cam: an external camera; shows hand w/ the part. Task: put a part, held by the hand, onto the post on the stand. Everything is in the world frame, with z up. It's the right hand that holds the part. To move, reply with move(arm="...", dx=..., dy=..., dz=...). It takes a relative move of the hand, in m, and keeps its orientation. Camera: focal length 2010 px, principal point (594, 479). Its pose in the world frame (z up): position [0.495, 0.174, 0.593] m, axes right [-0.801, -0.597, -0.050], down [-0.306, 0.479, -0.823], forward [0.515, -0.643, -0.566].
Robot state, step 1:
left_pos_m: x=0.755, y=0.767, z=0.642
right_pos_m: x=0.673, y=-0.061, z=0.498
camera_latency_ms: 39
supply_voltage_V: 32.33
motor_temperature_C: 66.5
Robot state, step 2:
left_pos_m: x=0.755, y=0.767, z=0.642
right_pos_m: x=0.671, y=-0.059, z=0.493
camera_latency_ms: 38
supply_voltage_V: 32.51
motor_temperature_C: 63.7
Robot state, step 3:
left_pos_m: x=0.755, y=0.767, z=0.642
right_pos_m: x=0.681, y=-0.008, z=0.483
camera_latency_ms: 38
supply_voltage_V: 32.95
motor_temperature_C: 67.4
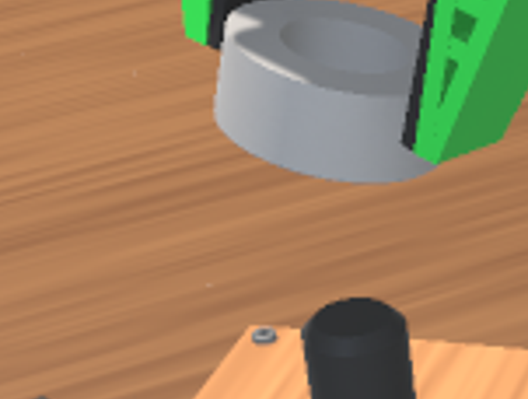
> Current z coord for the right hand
0.483 m

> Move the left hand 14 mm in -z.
move(arm="left", dx=0.000, dy=0.000, dz=-0.014)

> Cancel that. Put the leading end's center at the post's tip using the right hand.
move(arm="right", dx=-0.002, dy=0.003, dz=-0.028)
